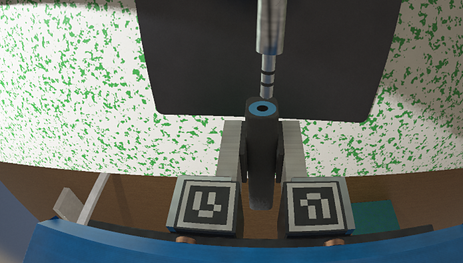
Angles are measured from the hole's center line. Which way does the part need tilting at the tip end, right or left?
Right
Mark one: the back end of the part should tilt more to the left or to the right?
left
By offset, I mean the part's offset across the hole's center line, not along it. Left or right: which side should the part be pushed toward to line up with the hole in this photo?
left
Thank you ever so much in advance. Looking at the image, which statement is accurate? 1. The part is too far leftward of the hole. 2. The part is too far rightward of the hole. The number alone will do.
2
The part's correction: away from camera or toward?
Away from the camera.
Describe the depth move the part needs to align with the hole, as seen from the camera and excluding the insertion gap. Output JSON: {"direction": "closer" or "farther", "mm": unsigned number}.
{"direction": "farther", "mm": 13}
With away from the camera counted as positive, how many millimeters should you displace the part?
13 mm
